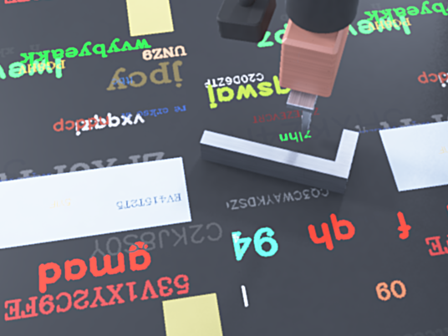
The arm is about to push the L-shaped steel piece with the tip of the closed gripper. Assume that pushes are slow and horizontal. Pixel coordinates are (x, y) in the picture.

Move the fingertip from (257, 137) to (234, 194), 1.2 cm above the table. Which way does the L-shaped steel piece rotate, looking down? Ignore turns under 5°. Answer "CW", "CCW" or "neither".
CCW

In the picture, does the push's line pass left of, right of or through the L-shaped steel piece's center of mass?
Left of it

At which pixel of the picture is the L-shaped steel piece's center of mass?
(289, 160)

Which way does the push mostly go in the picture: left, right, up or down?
down
